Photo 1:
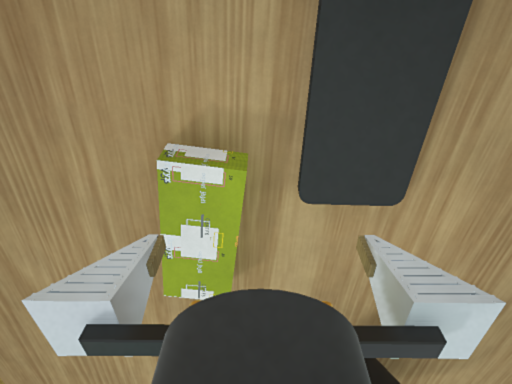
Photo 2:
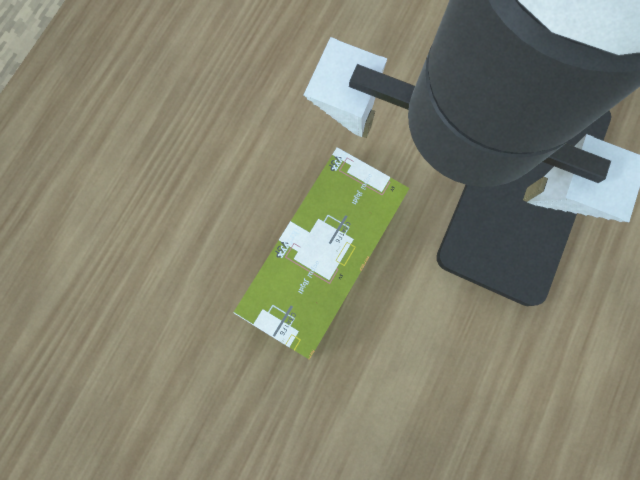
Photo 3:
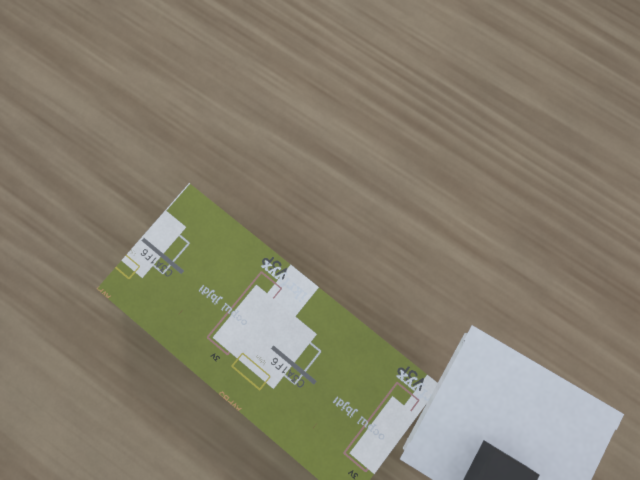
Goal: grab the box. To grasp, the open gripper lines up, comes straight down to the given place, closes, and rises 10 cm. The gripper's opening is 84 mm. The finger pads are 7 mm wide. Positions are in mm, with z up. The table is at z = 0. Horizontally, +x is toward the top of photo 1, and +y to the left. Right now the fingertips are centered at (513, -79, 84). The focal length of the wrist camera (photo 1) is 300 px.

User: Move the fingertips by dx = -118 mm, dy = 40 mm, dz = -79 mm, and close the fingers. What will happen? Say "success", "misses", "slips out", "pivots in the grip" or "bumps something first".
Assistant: success

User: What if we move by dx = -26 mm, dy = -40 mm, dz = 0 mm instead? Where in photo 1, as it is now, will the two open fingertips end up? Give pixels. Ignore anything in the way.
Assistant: (256, 282) and (430, 282)

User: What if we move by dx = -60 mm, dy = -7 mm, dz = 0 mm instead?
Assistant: (196, 323) and (350, 324)

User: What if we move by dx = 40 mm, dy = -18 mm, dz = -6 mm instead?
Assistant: (198, 152) and (416, 152)

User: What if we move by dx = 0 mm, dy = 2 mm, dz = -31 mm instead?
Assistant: (177, 201) and (337, 201)

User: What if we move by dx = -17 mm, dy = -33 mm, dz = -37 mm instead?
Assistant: (244, 219) and (391, 219)

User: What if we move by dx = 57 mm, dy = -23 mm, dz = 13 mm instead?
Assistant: (197, 127) and (479, 126)

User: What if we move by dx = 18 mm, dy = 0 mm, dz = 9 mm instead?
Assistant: (151, 221) and (371, 221)
